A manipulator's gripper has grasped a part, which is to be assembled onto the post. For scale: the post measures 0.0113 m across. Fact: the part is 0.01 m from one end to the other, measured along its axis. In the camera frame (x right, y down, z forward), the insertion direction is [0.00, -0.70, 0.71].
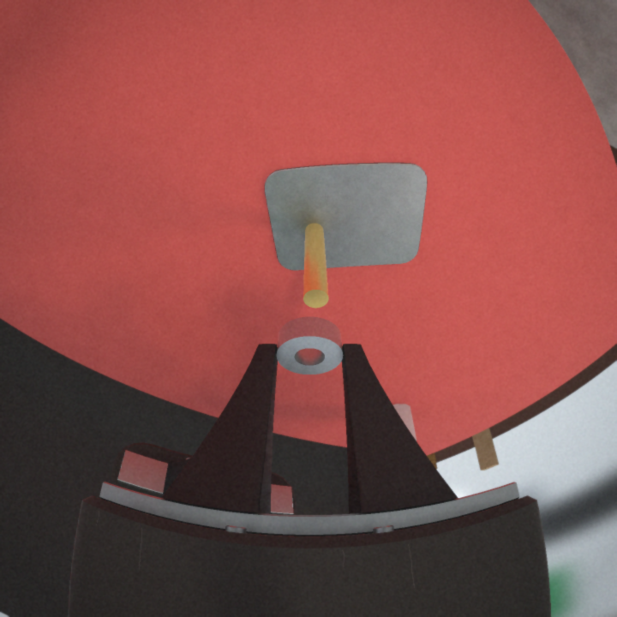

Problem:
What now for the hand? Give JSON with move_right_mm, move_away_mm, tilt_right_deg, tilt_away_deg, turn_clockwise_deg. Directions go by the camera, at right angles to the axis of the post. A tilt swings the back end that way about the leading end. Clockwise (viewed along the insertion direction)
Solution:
{"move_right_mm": 2.9, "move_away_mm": -4.3, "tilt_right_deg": 0, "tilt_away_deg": 0, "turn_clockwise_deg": 0}
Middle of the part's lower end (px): x=309, y=337
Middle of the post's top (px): x=316, y=298
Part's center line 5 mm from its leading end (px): x=309, y=347
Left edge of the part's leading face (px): x=278, y=337
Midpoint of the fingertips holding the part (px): x=309, y=349
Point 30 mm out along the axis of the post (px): x=317, y=353
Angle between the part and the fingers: 0°
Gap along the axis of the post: 19 mm
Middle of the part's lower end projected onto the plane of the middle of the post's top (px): x=309, y=305
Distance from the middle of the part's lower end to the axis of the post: 5 mm
